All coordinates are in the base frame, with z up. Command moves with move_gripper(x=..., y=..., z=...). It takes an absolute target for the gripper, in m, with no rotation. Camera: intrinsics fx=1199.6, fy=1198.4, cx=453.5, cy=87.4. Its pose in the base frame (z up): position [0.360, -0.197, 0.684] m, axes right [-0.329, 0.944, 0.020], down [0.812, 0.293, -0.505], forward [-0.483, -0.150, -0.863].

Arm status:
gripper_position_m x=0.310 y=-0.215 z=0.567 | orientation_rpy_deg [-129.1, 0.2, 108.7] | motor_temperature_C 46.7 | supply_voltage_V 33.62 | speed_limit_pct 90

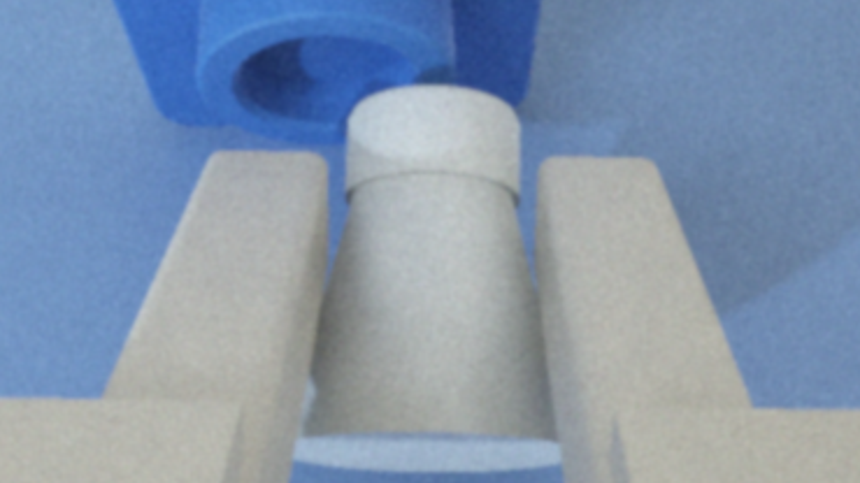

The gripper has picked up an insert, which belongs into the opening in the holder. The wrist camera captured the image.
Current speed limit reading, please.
90%

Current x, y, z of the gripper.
x=0.310 y=-0.215 z=0.567

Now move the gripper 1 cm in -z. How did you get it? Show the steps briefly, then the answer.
Now at x=0.310 y=-0.215 z=0.567
Move by x=0.000 y=0.000 z=-0.010
x: 0.310 + 0.000 = 0.310
y: -0.215 + 0.000 = -0.215
z: 0.567 - 0.010 = 0.557
Answer: move_gripper(x=0.310, y=-0.215, z=0.557)
